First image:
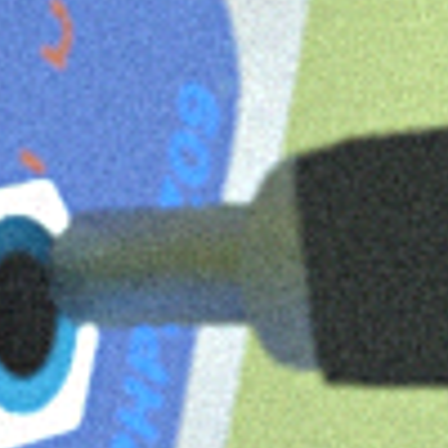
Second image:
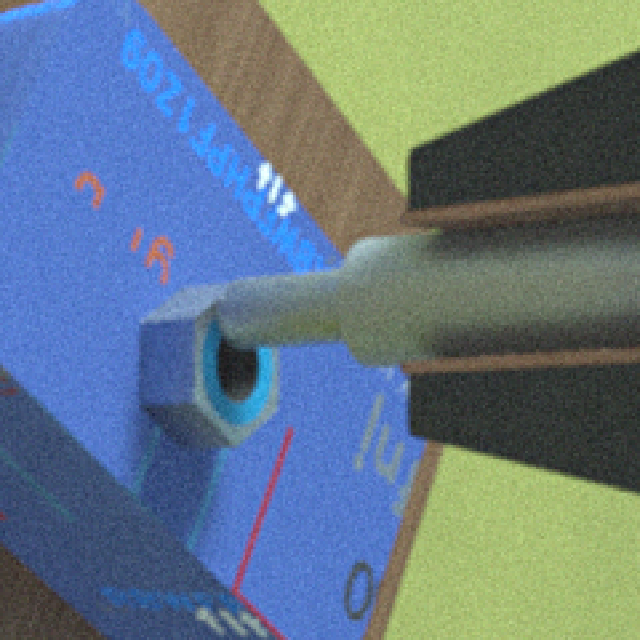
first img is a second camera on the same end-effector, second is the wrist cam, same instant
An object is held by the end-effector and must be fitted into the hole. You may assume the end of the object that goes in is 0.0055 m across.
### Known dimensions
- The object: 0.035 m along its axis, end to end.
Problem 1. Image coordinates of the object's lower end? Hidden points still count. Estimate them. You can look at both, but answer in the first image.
(68, 270)

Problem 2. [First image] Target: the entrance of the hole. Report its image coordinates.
(20, 314)

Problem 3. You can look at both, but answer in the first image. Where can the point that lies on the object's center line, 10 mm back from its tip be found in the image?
(277, 262)

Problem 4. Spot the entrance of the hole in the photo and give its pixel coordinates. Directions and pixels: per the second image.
(237, 364)

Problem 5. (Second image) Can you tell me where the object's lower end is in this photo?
(229, 315)

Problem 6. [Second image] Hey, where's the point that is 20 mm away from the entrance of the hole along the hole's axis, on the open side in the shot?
(500, 349)

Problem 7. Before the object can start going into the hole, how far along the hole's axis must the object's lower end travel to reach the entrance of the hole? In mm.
0.2 mm

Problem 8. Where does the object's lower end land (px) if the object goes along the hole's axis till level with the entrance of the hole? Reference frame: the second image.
(227, 315)

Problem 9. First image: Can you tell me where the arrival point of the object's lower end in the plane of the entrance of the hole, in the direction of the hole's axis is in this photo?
(64, 270)

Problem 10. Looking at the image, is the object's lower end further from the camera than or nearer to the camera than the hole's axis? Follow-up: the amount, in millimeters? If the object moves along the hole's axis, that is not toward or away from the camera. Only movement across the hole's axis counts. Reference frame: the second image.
nearer, 1.0 mm

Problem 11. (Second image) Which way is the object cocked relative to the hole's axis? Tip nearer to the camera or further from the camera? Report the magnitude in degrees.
nearer, 2 deg

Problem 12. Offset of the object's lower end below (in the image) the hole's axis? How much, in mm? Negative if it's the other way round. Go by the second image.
-3.9

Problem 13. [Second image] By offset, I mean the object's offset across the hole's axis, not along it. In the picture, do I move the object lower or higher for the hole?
Move it lower in the picture.
